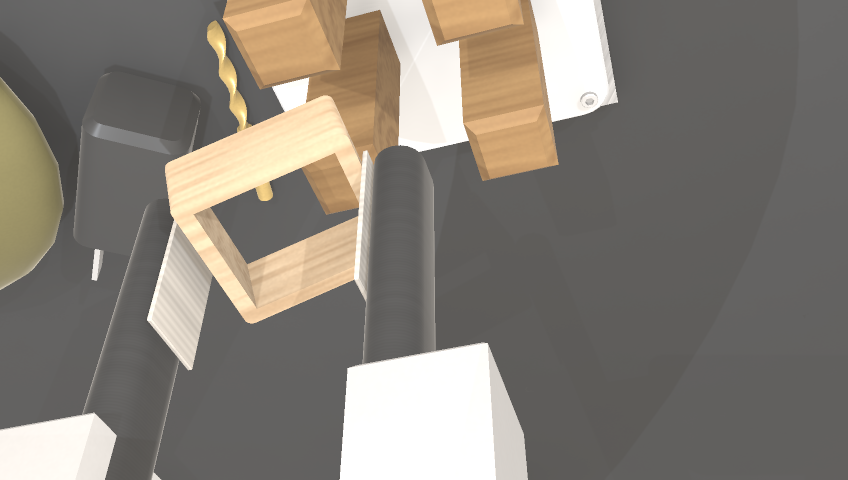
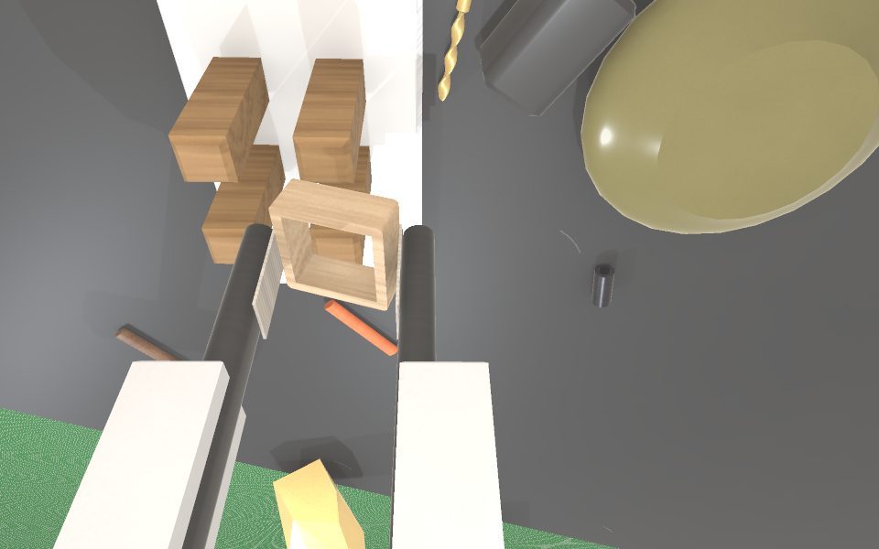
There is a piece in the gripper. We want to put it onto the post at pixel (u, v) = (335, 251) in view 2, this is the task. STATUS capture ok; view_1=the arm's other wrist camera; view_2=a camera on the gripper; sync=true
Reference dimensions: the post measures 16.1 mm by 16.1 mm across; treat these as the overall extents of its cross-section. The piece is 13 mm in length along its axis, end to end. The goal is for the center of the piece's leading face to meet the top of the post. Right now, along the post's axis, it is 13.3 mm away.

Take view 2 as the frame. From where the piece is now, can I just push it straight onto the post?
No. Tilt the piece's rear end 16.6 deg to the right and 4.2 deg toward the viewer, pivoting on its leading end. Shift the piece 22 mm away from the viewer. Then slide it straight on.

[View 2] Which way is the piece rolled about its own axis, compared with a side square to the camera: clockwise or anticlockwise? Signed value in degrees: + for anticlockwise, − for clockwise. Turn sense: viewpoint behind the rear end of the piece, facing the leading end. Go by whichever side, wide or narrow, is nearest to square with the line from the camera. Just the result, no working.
27.0
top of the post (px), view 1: (281, 51)
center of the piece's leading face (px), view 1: (281, 192)
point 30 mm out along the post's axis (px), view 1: (261, 163)
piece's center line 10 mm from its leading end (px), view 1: (291, 225)
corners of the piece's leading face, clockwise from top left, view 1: (161, 164), (329, 91), (386, 216), (239, 280)
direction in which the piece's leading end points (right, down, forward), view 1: [-0.29, -0.63, 0.72]
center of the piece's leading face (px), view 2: (348, 231)
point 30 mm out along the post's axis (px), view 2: (324, 321)
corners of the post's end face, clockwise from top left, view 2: (315, 238), (352, 238), (355, 264), (320, 264)
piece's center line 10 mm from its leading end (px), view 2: (334, 254)
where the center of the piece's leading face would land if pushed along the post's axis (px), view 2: (352, 202)
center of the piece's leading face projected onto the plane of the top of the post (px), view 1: (288, 145)
